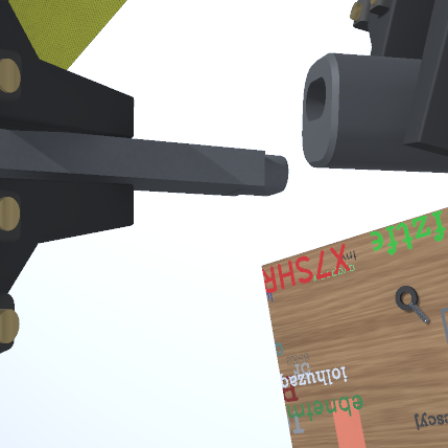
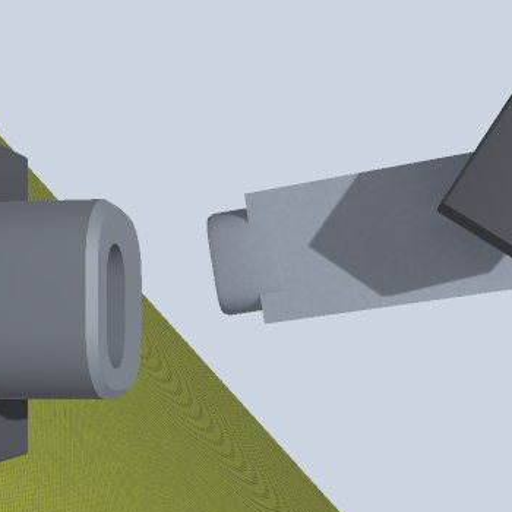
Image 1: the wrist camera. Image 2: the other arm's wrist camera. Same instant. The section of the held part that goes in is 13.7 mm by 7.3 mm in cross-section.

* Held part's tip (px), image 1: (276, 176)
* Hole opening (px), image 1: (315, 99)
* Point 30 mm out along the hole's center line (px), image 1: (173, 91)
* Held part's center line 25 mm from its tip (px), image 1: (152, 167)
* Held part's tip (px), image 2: (216, 265)
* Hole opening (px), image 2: (116, 306)
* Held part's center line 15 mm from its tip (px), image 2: (327, 247)
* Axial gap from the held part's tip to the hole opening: 9 mm
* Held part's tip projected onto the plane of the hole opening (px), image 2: (147, 266)
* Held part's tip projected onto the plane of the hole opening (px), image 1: (321, 178)
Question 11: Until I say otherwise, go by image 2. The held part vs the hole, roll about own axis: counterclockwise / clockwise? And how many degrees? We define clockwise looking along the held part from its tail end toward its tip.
6.9° counterclockwise
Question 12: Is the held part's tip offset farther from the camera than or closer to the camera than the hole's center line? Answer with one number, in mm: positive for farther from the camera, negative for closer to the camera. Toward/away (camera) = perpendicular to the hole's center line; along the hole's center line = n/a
17
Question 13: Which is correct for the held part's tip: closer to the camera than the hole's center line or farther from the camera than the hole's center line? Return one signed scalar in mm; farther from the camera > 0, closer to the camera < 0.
17
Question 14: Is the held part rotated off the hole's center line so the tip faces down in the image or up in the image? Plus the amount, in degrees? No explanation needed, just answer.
8.1° down
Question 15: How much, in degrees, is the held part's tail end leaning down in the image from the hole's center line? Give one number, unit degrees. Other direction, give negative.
-8.1
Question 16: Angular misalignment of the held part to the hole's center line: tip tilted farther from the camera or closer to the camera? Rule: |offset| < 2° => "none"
none
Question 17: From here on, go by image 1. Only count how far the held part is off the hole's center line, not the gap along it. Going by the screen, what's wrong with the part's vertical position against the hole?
It's low
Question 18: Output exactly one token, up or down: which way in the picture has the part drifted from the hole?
down
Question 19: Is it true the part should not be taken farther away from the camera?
No
